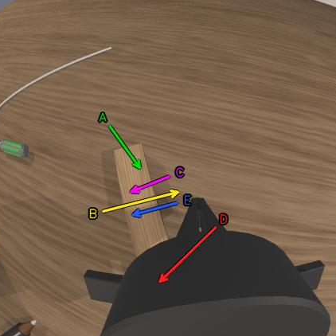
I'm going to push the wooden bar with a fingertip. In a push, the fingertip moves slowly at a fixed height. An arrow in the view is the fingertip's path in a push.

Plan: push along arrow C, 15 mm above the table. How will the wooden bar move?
It slides, and turns counterclockwise by about 25° (seen from above).
